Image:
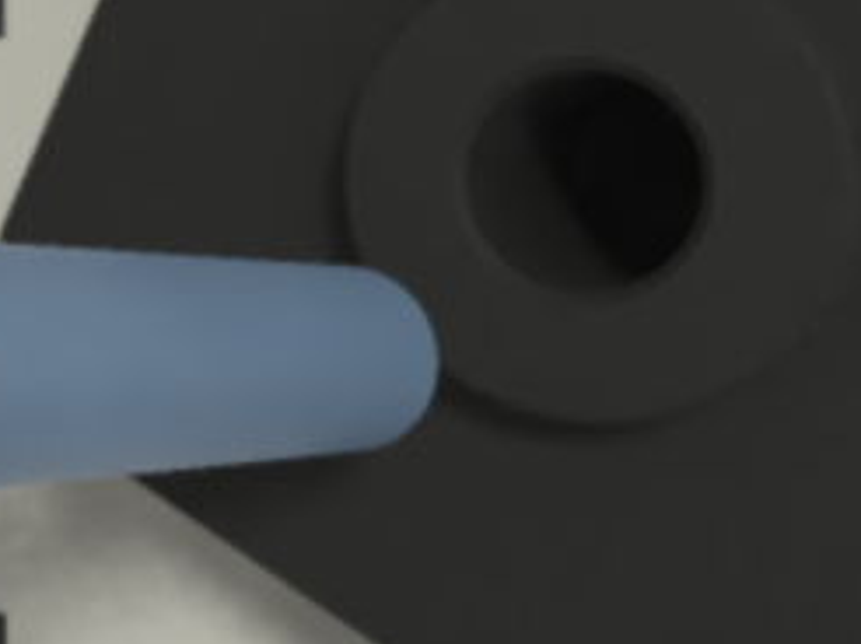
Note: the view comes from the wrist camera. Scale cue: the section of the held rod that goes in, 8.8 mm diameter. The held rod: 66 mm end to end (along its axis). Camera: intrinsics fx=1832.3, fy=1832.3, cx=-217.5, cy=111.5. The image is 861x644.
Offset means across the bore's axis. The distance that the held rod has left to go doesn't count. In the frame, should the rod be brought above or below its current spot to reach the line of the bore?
Above

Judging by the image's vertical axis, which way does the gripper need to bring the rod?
Up

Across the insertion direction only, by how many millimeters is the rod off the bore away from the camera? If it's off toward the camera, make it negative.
+10 mm

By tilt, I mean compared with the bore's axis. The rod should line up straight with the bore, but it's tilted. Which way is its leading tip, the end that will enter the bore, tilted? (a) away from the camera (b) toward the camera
b

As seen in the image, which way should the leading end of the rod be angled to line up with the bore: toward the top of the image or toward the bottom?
top
